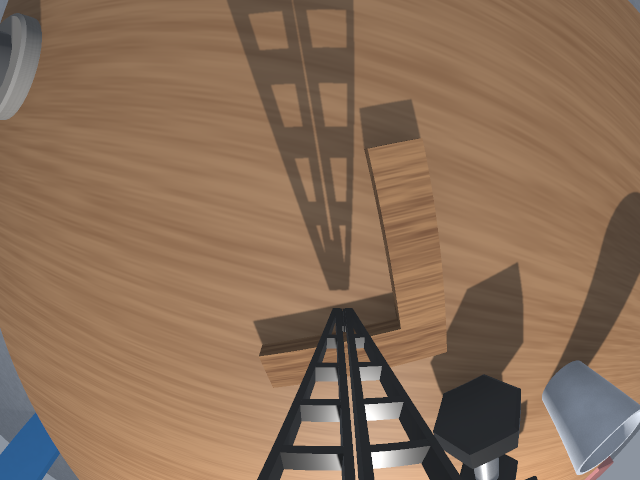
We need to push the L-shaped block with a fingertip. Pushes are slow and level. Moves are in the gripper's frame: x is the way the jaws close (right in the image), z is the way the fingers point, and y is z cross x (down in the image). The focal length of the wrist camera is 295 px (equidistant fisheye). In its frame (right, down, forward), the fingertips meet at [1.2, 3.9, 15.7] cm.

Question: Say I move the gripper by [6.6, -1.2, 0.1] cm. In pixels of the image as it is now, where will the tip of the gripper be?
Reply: [459, 288]

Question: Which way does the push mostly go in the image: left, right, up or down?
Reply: right

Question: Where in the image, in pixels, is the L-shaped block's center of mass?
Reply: [379, 303]

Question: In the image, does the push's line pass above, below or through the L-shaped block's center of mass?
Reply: Through it

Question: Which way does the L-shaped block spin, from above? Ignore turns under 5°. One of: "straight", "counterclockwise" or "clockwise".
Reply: straight

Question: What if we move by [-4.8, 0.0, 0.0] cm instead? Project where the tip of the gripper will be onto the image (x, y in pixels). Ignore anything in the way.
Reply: [256, 310]

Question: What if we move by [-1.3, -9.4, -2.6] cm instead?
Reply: [316, 125]
